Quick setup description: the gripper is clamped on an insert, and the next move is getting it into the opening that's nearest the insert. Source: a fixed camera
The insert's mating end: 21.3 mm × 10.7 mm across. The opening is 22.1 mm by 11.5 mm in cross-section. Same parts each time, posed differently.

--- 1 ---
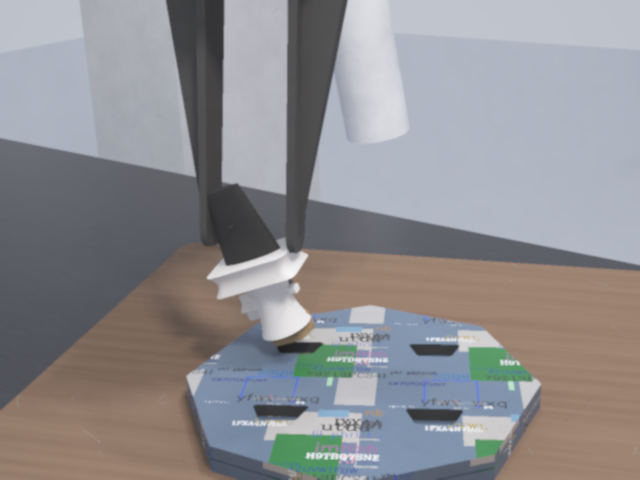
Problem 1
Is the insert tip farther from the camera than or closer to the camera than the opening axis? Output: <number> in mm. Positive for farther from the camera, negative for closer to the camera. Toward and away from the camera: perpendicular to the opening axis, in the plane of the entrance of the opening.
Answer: -3.1
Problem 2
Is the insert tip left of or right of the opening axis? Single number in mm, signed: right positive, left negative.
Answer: -2.2
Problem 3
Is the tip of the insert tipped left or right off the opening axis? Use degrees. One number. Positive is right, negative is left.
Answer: +21
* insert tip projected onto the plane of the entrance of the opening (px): (292, 351)

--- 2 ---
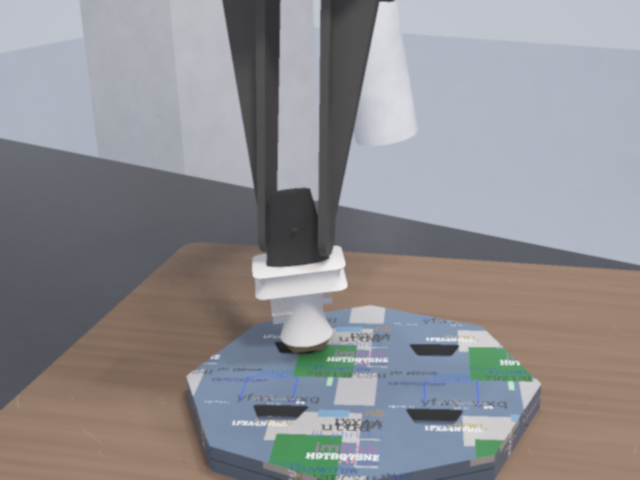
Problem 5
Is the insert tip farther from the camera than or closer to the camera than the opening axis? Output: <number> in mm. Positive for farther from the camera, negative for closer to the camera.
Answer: +0.3
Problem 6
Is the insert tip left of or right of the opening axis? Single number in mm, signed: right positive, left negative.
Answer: +4.5
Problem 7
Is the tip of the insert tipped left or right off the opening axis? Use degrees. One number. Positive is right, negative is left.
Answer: +4
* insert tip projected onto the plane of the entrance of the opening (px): (307, 346)

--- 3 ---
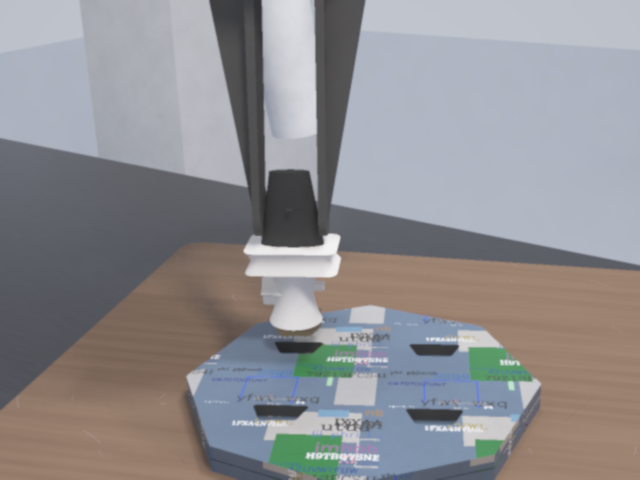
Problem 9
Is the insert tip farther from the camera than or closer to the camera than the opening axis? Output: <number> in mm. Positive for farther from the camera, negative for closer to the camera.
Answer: 0.0
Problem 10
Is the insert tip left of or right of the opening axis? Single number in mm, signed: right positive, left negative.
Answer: 0.0
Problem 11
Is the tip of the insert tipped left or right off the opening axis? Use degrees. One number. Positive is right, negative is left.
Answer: 0
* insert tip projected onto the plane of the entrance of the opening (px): (297, 347)

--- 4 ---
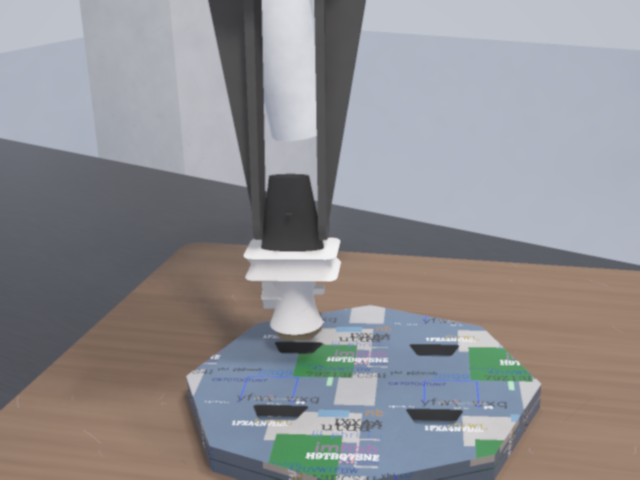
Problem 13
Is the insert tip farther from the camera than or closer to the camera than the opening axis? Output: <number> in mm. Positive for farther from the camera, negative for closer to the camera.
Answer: 0.0
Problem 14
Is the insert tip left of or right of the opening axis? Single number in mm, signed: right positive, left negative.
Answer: 0.0
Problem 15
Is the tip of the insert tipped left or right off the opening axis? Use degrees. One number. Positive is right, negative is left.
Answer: 0
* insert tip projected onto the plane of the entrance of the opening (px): (297, 347)
